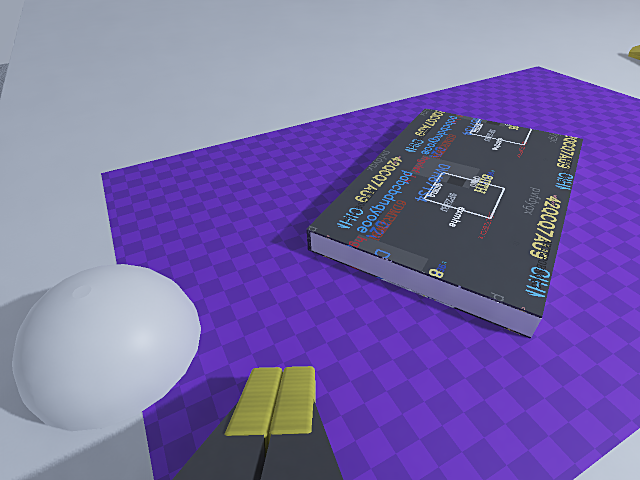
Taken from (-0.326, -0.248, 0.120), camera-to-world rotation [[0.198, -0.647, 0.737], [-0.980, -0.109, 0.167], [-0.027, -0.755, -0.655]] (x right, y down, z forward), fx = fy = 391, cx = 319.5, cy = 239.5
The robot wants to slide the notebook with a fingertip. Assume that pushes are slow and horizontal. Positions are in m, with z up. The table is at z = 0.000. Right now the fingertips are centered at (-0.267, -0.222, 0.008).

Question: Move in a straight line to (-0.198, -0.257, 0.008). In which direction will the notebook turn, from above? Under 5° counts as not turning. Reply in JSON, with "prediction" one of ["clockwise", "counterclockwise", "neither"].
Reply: {"prediction": "neither"}
